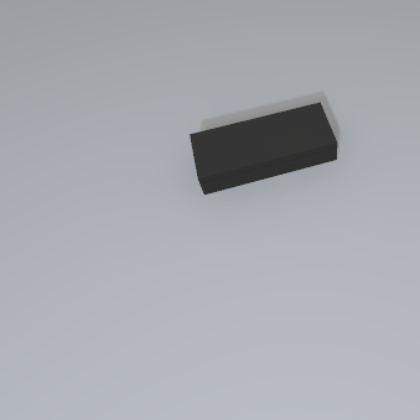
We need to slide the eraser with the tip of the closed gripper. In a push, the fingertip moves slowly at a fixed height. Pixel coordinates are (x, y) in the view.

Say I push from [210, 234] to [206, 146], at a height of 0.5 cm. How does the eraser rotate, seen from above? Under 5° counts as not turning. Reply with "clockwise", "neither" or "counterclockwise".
clockwise
